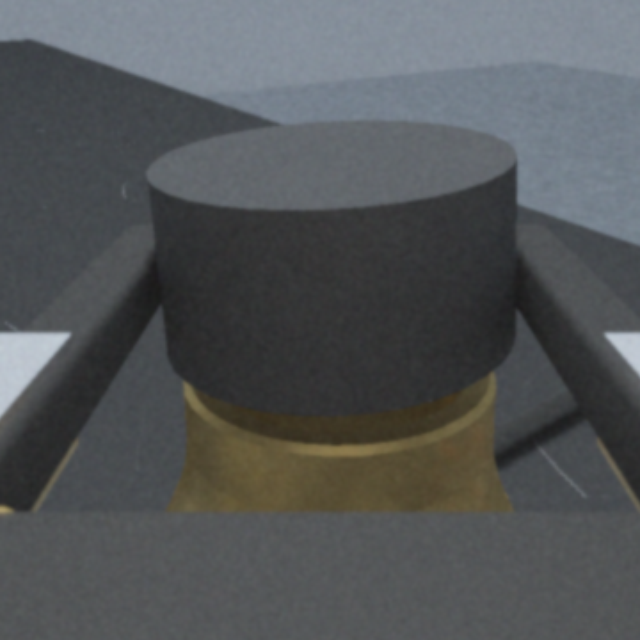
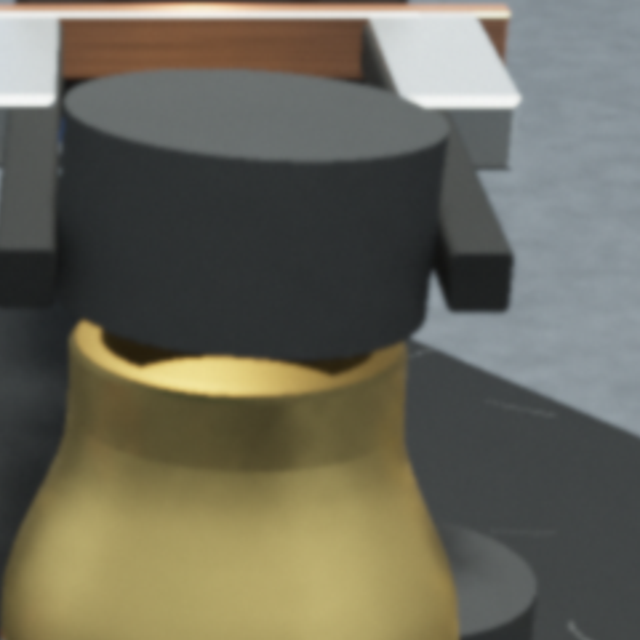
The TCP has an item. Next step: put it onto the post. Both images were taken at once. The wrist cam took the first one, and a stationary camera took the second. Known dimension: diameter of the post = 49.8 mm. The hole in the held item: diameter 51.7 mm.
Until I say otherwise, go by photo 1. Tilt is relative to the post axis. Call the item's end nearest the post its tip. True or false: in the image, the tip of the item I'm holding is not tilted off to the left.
True
